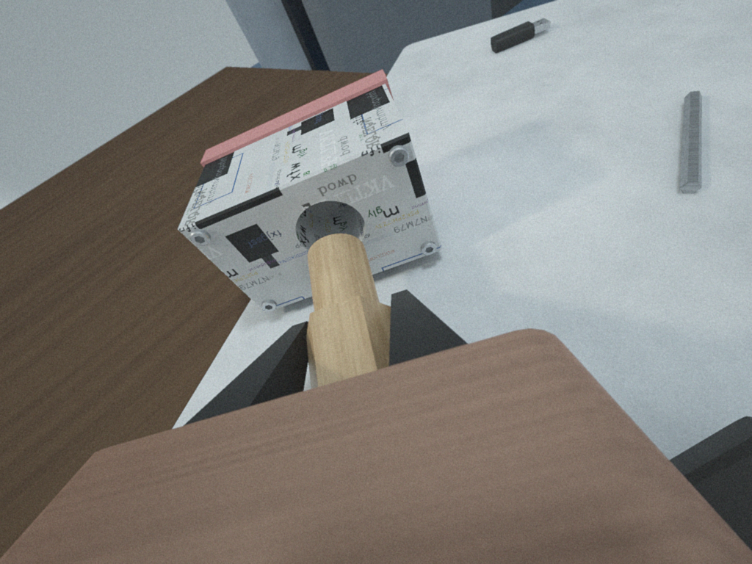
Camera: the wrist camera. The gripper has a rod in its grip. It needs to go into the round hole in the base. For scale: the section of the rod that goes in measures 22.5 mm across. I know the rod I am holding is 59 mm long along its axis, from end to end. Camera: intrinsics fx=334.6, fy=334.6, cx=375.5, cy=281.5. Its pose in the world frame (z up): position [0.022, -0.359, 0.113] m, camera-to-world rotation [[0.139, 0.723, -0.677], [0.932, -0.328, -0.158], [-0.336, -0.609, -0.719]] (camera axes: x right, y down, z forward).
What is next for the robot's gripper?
Swing the rod's rear end 5° to the left and 6° nearer to the camera, pivoting on its tip. Shift the rod 5.7 mm nearer to the camera. Then push it straight in.
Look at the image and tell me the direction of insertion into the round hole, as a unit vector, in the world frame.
[-1.00, 0.00, 0.00]
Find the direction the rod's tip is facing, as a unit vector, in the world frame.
[-0.99, -0.04, 0.12]
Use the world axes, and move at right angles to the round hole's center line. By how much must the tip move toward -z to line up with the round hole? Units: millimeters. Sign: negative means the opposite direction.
-5.8
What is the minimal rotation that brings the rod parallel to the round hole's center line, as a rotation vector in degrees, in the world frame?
[0, -7, -2]
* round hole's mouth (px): (331,230)
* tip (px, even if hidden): (336,251)
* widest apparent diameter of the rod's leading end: 47 px
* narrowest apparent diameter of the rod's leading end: 32 px
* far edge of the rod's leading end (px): (337,266)
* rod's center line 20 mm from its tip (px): (344,291)
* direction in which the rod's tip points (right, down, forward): [-0.21, -0.78, 0.59]
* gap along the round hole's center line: 5.6 mm
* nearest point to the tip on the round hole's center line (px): (331,239)
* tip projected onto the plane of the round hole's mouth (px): (335,241)
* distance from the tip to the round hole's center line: 5.9 mm
